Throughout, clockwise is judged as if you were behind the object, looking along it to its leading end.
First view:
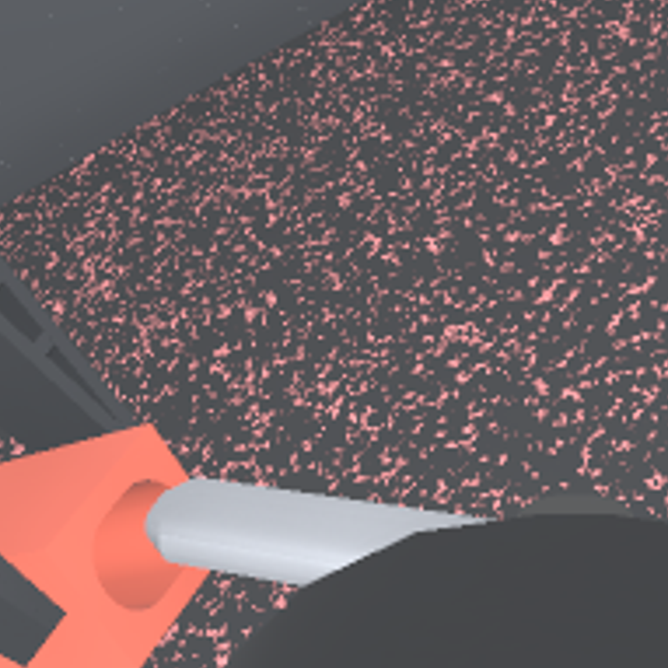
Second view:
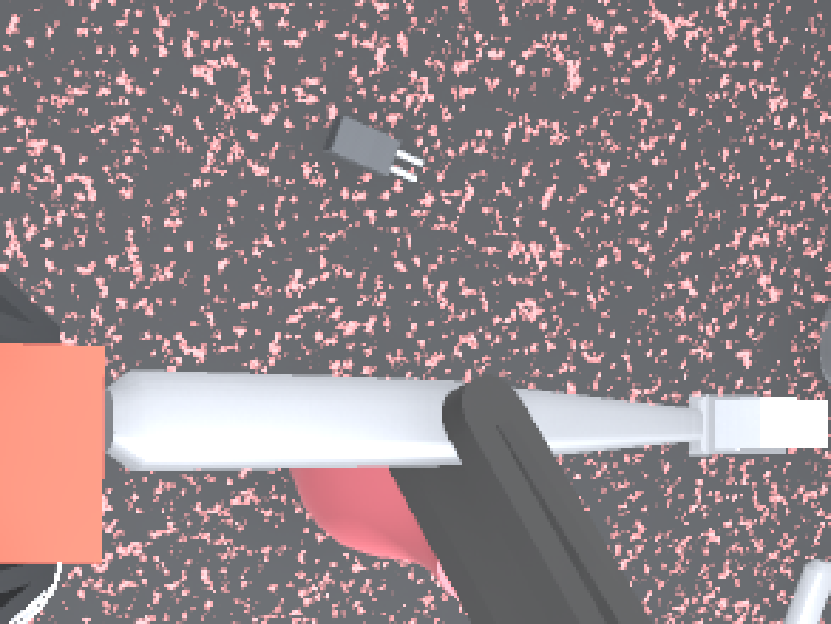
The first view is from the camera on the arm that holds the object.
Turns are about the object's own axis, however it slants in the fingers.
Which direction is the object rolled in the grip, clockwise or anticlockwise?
anticlockwise

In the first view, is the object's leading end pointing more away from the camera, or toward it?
away

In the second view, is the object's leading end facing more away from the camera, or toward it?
toward

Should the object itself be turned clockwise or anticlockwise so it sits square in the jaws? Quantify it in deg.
20° clockwise
